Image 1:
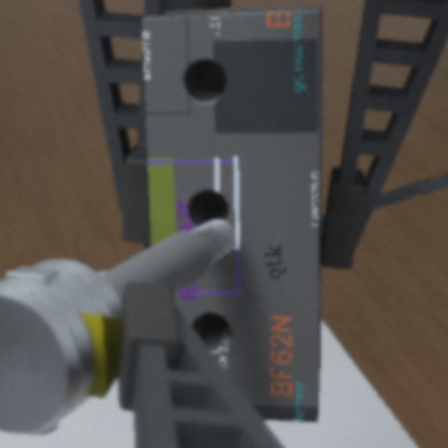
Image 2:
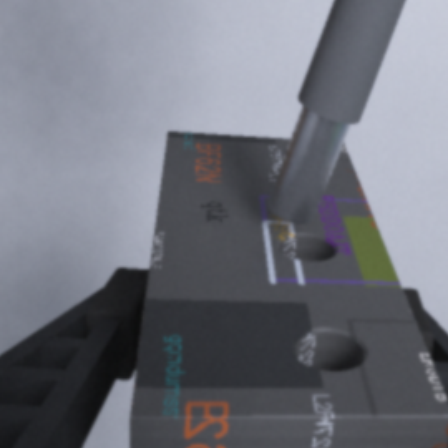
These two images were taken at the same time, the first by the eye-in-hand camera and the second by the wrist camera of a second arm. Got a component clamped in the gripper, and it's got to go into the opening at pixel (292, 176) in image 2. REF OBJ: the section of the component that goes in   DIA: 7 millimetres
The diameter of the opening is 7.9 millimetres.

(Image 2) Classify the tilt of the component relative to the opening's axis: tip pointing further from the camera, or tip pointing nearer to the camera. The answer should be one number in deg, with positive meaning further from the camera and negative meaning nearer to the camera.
+1

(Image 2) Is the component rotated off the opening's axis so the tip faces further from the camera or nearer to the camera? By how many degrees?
Further, 1°
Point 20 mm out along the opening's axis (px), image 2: [303, 58]

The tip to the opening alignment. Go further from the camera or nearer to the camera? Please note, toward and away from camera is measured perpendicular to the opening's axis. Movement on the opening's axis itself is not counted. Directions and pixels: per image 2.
Further
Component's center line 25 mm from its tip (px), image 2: [352, 47]
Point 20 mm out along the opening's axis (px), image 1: [197, 372]
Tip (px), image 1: [219, 237]
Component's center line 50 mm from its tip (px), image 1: [99, 308]
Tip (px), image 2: [290, 211]
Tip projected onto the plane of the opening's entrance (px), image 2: [288, 232]

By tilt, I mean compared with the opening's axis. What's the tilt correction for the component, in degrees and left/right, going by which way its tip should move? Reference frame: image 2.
14° right

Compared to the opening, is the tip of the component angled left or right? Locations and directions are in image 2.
Left.
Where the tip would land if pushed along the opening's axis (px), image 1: [221, 232]
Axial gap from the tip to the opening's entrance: 3.3 mm
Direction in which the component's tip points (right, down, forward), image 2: [-0.36, 0.84, 0.42]
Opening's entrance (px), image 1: [211, 332]
